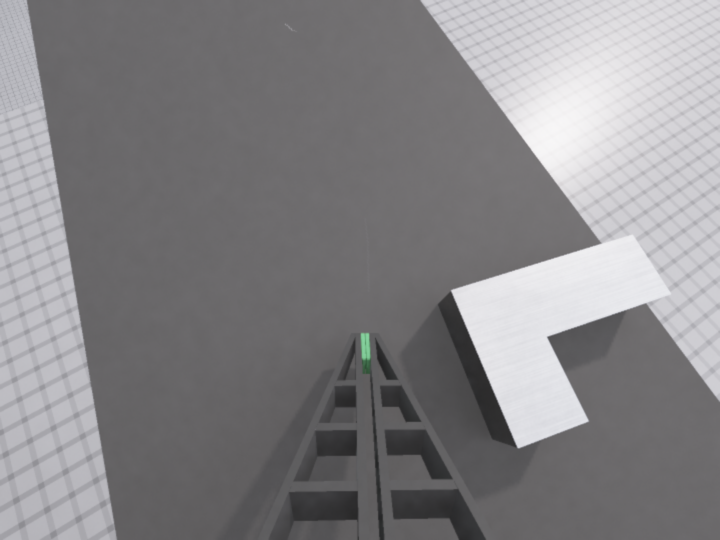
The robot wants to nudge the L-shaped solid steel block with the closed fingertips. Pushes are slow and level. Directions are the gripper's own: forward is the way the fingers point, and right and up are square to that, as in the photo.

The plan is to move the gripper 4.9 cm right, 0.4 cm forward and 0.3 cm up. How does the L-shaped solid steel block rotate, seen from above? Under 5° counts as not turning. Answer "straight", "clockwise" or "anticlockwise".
straight

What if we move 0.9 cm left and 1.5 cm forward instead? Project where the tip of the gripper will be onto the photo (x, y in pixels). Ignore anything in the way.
(343, 317)
